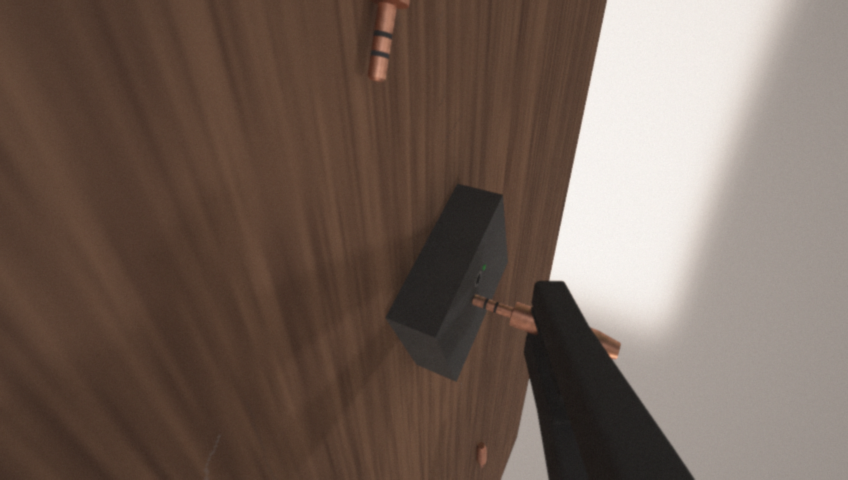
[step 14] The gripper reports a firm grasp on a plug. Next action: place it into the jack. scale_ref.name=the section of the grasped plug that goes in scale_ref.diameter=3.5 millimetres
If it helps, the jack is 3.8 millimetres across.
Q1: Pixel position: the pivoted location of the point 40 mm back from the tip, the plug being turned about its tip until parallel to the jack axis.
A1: [597, 342]
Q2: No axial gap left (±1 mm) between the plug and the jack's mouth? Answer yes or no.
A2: yes
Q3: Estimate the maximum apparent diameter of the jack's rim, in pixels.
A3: 11 px
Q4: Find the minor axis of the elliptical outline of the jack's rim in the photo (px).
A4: 3 px
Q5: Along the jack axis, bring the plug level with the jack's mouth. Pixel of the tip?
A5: [472, 298]
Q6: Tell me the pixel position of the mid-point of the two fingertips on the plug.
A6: [543, 320]
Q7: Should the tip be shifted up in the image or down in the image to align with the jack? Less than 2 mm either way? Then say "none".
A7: up
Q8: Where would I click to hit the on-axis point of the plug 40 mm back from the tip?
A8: [597, 343]
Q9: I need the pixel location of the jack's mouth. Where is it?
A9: [478, 278]
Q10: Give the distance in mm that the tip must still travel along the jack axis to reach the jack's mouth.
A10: 0.2 mm
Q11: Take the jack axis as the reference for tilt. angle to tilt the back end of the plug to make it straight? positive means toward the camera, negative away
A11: +3°
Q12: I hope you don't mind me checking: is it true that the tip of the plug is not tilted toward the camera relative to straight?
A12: No
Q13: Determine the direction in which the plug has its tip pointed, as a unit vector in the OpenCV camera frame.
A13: [-0.90, -0.29, 0.34]
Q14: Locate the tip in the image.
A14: [472, 299]
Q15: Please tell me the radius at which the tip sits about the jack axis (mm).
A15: 6.9 mm
